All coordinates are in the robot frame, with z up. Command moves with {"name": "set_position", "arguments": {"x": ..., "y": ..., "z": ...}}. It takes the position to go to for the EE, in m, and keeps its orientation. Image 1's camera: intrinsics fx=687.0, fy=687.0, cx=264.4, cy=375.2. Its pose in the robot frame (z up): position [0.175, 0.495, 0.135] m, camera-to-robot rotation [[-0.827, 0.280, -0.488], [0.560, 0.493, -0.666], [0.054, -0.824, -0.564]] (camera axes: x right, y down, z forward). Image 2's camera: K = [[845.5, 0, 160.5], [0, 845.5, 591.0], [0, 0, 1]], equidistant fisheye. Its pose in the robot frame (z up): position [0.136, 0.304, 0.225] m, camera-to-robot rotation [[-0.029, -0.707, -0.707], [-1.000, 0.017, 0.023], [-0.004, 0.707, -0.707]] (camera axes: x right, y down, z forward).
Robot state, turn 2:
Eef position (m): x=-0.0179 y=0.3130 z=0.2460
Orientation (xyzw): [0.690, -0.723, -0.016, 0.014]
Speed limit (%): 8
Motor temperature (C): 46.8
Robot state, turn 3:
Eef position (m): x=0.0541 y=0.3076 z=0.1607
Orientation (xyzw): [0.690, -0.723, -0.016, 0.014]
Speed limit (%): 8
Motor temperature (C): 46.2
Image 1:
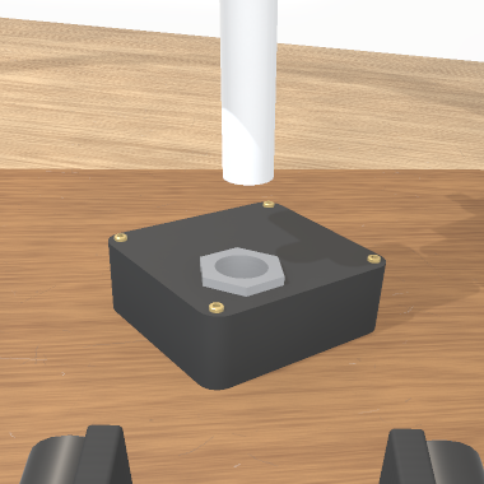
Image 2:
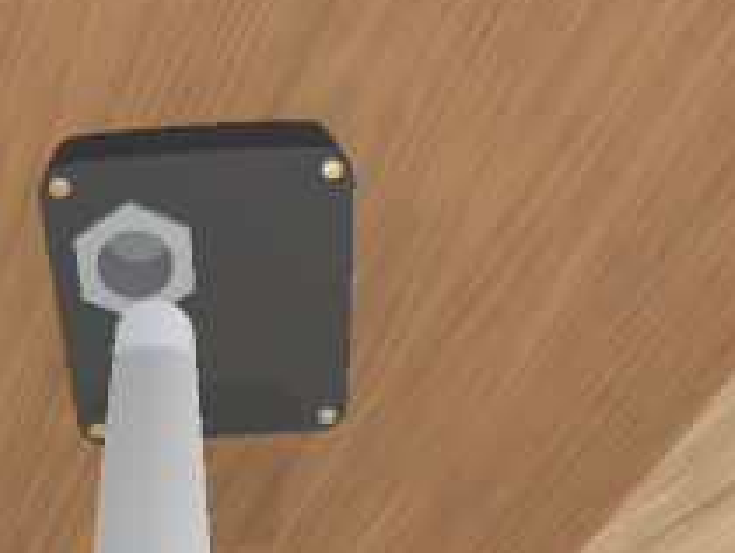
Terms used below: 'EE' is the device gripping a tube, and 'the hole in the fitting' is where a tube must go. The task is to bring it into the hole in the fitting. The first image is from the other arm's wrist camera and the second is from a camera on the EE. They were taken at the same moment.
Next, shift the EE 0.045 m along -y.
{"name": "set_position", "arguments": {"x": 0.0541, "y": 0.2626, "z": 0.1607}}

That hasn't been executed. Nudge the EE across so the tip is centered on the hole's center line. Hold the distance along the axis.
{"name": "set_position", "arguments": {"x": 0.0585, "y": 0.3125, "z": 0.1607}}
